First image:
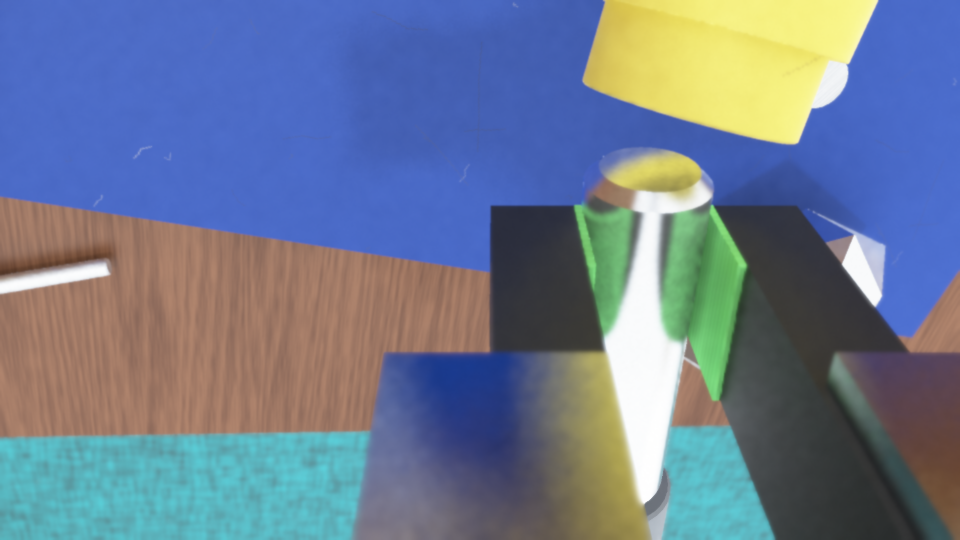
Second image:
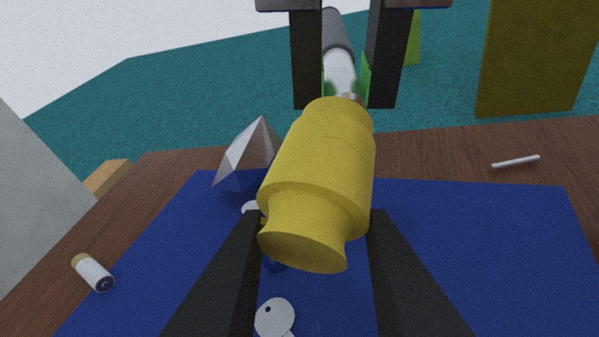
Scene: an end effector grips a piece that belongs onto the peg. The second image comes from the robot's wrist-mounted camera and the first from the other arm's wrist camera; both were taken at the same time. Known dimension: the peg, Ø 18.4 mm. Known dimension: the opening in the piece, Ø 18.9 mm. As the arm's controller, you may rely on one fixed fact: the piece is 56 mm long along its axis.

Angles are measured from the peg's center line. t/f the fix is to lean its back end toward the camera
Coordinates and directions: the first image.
true
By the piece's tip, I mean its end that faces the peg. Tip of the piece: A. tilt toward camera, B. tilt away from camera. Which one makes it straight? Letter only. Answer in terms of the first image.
B
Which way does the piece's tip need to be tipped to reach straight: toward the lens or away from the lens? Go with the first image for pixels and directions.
Away from the lens, by 17°.
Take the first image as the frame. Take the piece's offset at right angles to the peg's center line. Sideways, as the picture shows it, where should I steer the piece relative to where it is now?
Further left
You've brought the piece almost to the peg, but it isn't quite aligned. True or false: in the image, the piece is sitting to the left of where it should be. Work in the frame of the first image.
False
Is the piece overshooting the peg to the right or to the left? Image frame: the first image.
right
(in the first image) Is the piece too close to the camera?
No.
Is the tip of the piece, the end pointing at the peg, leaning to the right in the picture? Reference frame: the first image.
No
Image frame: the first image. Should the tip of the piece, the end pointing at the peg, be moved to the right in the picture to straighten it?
Yes
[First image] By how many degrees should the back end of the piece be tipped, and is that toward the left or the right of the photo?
10°, toward the left.
